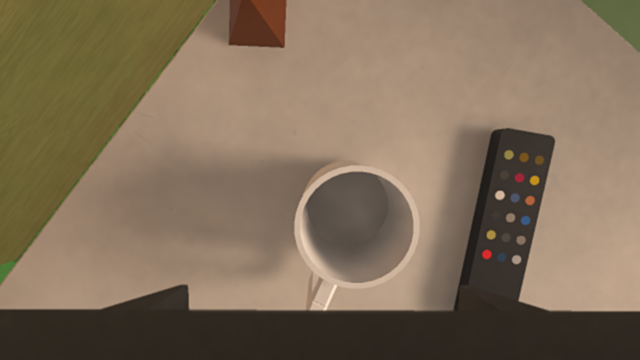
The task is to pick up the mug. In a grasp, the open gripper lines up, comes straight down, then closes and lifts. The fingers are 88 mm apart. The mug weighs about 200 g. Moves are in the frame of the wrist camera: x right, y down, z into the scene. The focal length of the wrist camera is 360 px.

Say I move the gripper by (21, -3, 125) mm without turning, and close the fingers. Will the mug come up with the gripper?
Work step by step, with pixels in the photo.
Open fingertips: (287, 236) and (417, 236)
Their height above the table: 59 mm
Way in: clear.
The fingers overlap it by 29 mm from their tips.
Width at the pads: 72 mm
Once gripped, the pads press on it head-on.
Weight: about 200 g
Center of mass: (347, 220), 7 mm horizontally from the middle of where it's gripped
The pads can hold that.
Answer: Yes

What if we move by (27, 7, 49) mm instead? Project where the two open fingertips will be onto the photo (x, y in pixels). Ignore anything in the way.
(286, 283) and (476, 283)

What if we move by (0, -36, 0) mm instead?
(188, 195) and (457, 196)
